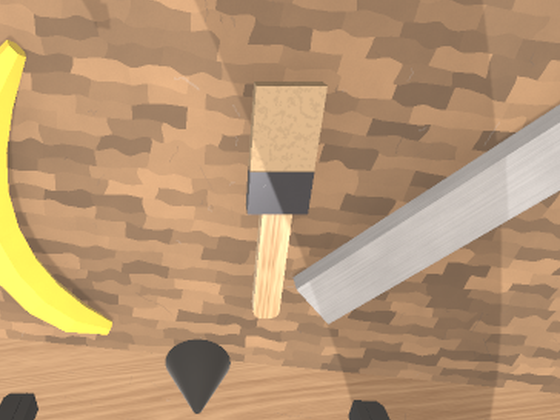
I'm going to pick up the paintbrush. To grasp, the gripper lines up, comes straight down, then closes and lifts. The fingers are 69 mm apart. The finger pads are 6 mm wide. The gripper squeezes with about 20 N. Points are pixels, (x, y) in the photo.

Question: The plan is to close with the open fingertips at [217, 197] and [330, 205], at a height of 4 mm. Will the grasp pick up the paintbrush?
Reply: Yes
